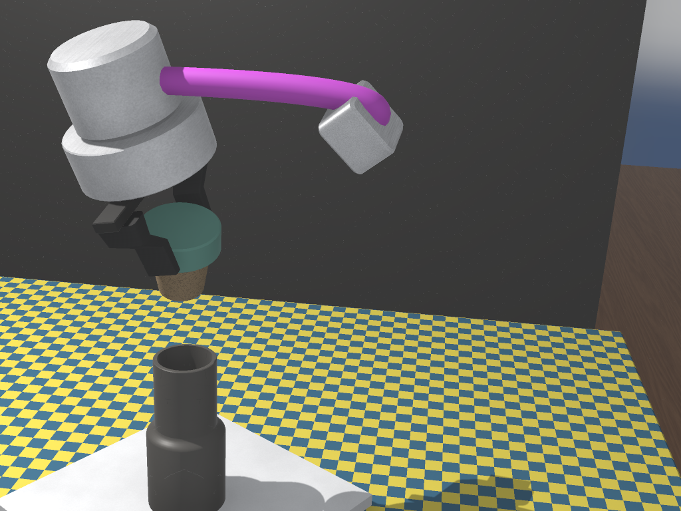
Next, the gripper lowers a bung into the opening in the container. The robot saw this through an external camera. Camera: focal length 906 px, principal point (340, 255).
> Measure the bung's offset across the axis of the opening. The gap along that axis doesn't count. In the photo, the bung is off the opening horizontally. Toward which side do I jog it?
The right side
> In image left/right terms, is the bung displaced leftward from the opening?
Yes
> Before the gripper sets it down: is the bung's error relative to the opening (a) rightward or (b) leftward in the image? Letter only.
b
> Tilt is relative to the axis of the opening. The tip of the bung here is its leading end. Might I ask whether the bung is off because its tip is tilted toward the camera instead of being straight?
No
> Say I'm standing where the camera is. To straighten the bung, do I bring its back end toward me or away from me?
Away
